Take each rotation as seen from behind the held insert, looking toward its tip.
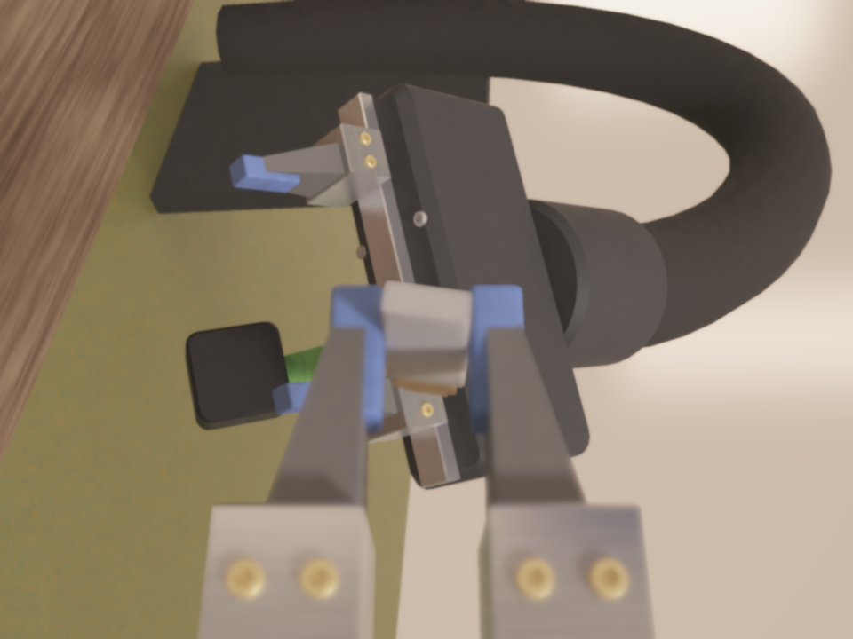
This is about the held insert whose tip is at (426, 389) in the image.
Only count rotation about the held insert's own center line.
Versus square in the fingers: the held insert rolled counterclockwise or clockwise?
clockwise
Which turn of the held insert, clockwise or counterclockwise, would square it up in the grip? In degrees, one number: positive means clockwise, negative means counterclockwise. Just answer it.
-8
